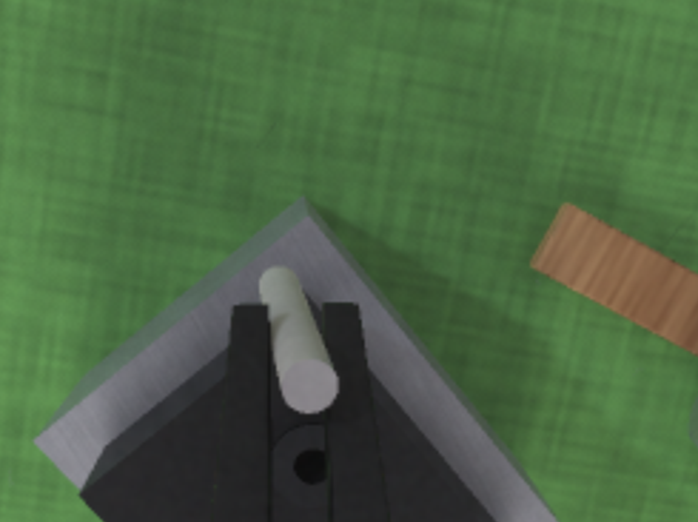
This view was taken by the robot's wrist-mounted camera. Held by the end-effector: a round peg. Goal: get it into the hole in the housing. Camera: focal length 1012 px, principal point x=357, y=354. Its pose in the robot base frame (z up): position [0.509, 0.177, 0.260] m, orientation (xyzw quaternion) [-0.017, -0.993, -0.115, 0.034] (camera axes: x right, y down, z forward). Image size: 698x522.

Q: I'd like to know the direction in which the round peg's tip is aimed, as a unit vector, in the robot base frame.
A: [0.07, -0.08, -0.99]
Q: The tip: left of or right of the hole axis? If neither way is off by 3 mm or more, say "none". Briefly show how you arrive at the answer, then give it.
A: Tip at x=279, y=286, hole at x=312, y=466
Gap along the axis ≈ 12.2 mm
Pushed straight in, it lands at x=279, y=274
Its miss has a component of 30.6 px left
Scale that way ≈ 5.61 px/mm
Offset = 30.6 / 5.61 = 5.5 mm
Answer: left
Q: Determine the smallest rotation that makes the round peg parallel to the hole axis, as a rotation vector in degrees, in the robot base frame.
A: [4, 4, 0]
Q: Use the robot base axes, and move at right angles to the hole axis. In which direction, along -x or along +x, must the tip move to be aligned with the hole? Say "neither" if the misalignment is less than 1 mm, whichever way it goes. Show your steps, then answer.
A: Move right ≈ 5.5 mm, along [-1.00, 0.03, 0.00]
Move down in the image ≈ 35.4 mm, along [0.03, 1.00, 0.00]
x: 5.5 × -1.0 + 35.4 × 0.03 = -4.4 mm
Answer: -x
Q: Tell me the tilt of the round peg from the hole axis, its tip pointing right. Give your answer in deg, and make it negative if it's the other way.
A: -4
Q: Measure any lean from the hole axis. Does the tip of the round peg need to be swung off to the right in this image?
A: Yes.
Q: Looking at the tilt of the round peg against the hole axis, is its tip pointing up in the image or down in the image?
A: up
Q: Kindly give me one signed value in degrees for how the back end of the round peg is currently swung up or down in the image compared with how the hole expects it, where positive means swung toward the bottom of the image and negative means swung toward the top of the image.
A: +4°
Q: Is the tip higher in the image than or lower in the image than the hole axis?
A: higher
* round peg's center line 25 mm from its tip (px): x=291, y=327
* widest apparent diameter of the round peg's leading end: 41 px
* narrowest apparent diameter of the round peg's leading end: 39 px
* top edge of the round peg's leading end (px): x=278, y=266
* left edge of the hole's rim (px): x=293, y=467
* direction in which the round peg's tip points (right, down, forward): [-0.14, -0.30, 0.94]
